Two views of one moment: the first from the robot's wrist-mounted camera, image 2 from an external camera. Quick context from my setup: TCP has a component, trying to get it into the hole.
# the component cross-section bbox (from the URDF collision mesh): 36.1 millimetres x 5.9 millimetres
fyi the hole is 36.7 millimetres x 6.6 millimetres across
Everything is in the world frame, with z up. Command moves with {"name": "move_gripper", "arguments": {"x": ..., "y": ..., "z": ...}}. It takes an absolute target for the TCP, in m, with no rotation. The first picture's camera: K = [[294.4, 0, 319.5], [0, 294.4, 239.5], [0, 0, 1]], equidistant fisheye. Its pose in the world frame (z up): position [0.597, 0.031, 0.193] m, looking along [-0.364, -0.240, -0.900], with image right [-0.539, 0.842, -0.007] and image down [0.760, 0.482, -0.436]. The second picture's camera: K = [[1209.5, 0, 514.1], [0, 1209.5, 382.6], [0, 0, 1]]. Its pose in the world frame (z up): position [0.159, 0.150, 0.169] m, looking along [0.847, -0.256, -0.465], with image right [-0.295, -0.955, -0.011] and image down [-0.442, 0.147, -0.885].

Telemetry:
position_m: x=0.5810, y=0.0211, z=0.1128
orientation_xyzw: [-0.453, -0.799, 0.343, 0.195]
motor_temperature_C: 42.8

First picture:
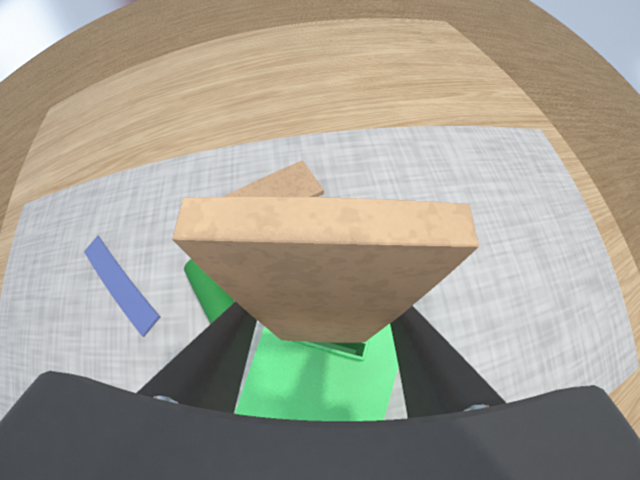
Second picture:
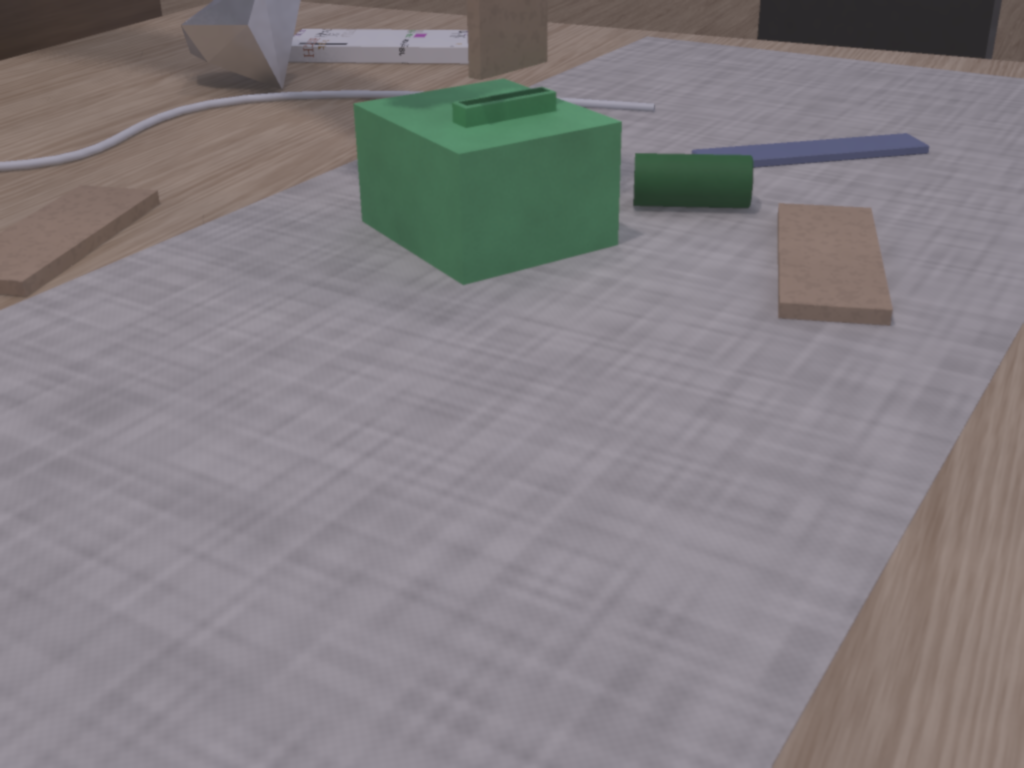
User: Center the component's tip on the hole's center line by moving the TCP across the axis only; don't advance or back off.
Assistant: {"name": "move_gripper", "arguments": {"x": 0.5811, "y": 0.0227, "z": 0.1128}}
